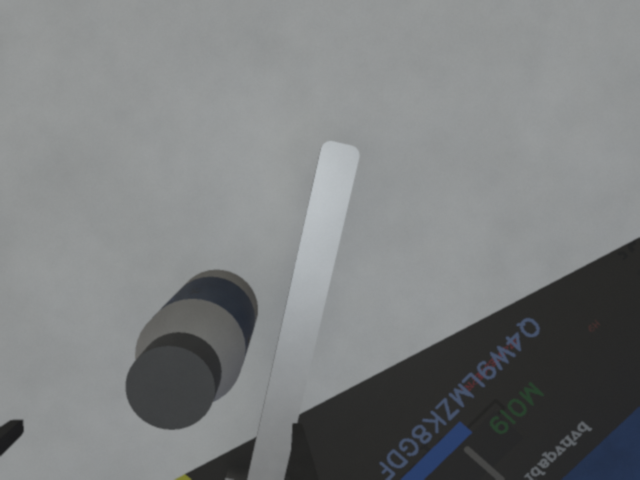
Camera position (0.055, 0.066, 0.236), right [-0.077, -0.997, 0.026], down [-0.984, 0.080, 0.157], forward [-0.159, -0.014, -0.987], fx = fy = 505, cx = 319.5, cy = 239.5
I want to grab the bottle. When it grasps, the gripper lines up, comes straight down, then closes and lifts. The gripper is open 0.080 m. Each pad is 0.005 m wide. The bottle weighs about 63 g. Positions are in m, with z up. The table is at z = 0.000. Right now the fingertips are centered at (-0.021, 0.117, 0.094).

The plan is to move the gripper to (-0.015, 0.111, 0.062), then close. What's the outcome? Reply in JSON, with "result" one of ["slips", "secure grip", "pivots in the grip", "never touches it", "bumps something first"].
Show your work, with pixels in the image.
Open fingertips: (86, 361) and (309, 365)
Their height above the table: 0.062 m
Way in: clear.
The fingers overlap it by 0.024 m from their tips.
Width at the pads: 0.036 m
Once gripped, the pads press on it about 25° from head-on.
Weight: about 63 g
Center of mass: (201, 336), 0.002 m horizontally from the middle of where it's gripped
The pads can hold that.
Answer: {"result": "secure grip"}

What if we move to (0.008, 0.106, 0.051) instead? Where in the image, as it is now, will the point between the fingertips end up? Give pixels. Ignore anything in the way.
(211, 294)

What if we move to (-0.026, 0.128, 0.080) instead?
(139, 421)

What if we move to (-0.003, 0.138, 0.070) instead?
(110, 345)

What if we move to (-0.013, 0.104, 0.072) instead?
(214, 369)
